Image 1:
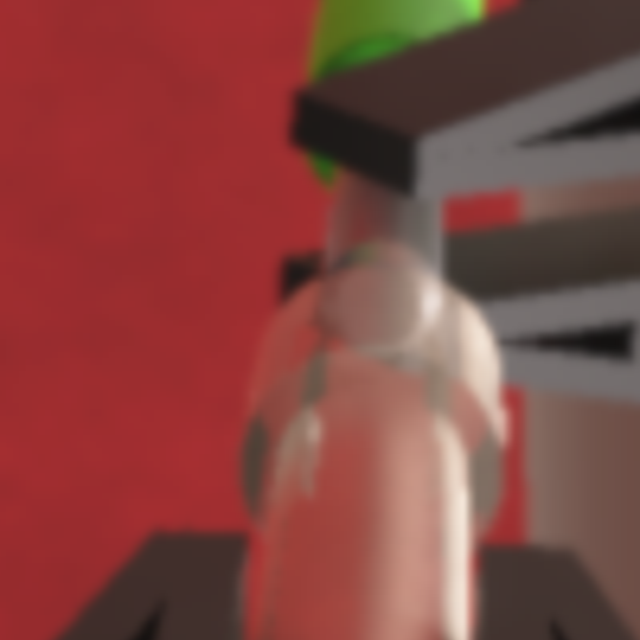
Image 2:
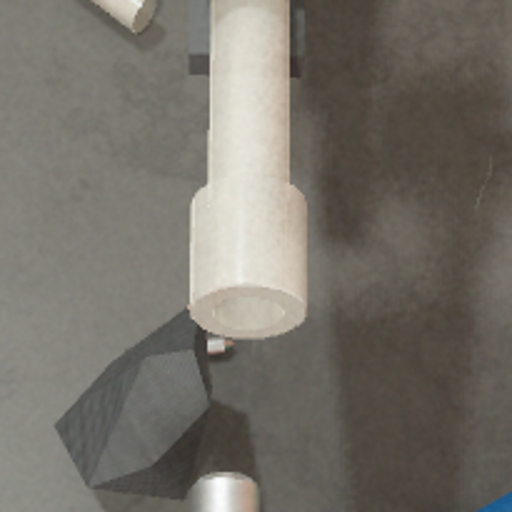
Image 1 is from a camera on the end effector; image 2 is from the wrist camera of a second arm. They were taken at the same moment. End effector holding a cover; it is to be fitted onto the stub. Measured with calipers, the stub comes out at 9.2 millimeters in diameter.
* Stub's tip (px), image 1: (379, 304)
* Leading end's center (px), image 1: (377, 380)
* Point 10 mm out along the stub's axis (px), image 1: (376, 349)
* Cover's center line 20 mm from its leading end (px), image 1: (369, 495)
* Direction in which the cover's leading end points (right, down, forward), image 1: [0.04, -0.44, 0.90]
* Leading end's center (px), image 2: (248, 313)
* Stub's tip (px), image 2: (225, 479)
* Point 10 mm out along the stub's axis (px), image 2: (226, 409)
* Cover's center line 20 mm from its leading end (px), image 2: (249, 184)
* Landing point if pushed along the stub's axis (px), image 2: (246, 479)
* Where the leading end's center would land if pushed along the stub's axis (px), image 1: (384, 269)
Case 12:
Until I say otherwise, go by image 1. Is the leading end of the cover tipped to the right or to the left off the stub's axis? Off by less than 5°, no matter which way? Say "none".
none
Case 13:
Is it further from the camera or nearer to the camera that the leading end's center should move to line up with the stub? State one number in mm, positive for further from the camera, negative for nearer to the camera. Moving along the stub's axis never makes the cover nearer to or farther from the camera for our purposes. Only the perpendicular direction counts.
+2.9
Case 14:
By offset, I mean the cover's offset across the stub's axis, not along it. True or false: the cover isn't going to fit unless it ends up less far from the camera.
False
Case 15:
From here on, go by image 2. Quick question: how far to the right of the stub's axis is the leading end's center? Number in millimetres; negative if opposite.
+2.9
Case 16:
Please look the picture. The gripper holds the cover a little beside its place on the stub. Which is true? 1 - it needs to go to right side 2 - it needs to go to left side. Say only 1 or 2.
2
